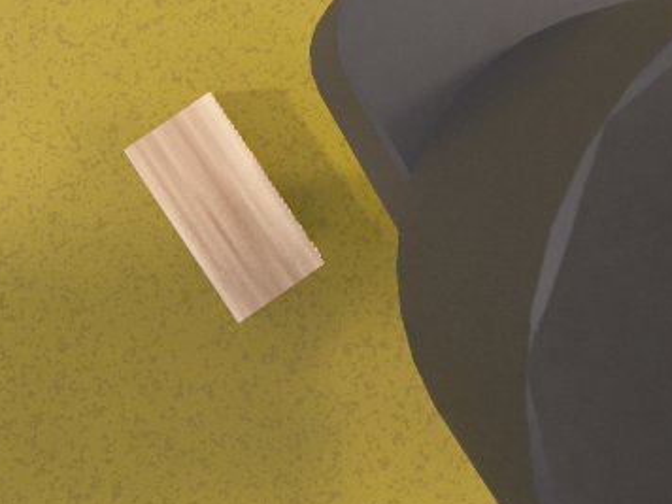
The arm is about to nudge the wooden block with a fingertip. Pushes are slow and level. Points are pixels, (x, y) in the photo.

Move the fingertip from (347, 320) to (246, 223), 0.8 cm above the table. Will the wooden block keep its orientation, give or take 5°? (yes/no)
yes
